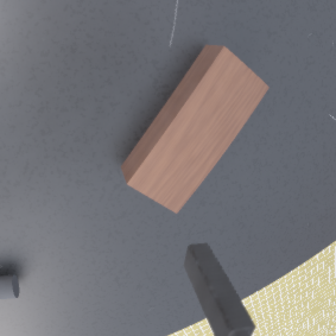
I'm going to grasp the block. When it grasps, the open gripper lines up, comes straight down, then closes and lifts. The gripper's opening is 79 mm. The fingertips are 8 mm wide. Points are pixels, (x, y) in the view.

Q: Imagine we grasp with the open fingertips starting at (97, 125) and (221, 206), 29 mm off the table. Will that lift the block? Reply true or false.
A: false
